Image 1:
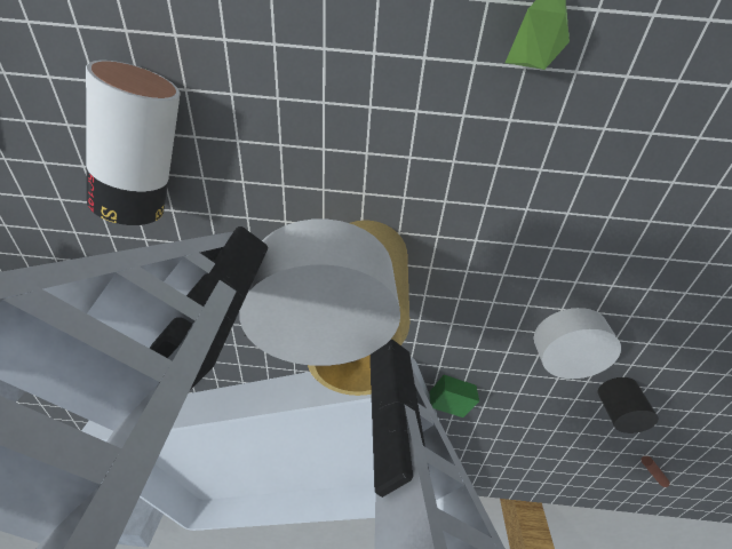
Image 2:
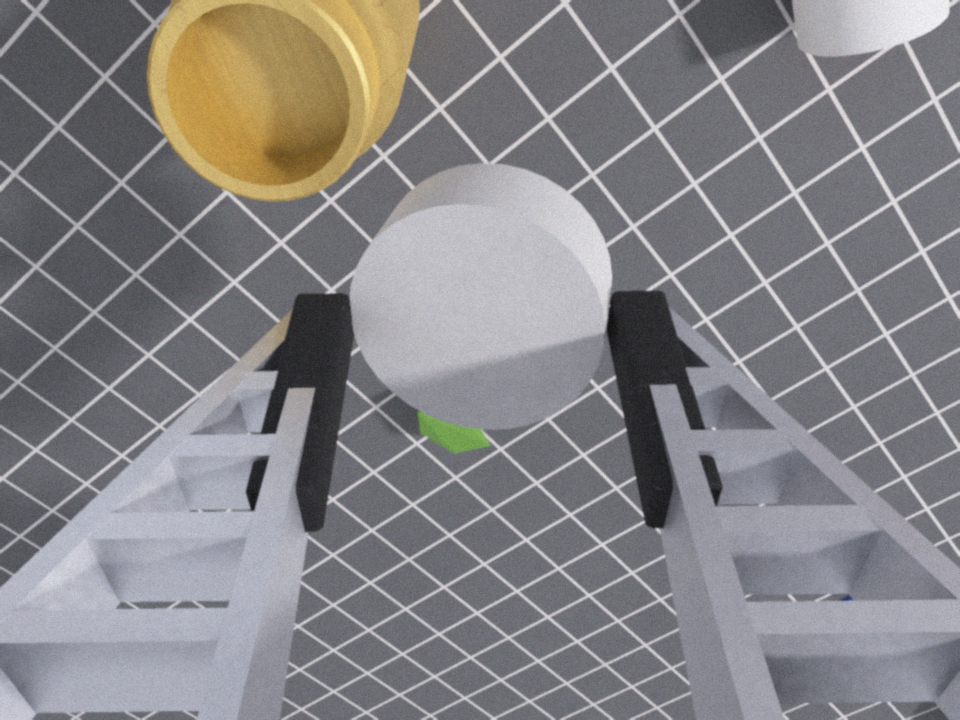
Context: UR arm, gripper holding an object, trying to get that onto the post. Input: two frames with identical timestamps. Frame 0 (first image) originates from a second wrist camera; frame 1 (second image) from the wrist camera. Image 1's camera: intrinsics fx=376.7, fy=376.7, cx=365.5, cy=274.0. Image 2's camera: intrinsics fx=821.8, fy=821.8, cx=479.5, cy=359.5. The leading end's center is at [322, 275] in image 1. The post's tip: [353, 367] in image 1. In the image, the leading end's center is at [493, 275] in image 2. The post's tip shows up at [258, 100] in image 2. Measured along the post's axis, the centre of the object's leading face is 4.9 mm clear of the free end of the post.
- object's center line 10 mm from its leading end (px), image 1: [322, 306]
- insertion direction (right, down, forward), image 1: [0.07, -0.59, 0.80]
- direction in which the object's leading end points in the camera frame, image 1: [-0.07, -0.70, 0.71]
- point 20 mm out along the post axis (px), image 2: [221, 151]
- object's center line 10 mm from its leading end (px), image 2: [480, 309]
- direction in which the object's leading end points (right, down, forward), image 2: [0.19, -0.54, 0.82]
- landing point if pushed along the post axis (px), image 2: [492, 260]
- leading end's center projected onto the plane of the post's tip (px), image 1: [325, 264]

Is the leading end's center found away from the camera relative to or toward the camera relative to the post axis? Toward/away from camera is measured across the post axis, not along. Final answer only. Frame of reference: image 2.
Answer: away

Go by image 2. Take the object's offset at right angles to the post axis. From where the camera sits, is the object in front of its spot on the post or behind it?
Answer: behind

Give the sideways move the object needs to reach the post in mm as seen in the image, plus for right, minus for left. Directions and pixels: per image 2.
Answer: -37.5 mm

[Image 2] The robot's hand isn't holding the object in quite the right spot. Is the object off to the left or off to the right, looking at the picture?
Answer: It's off to the right.

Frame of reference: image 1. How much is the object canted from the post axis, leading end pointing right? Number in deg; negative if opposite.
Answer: -9

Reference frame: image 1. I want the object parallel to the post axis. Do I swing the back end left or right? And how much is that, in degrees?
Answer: 9 degrees left
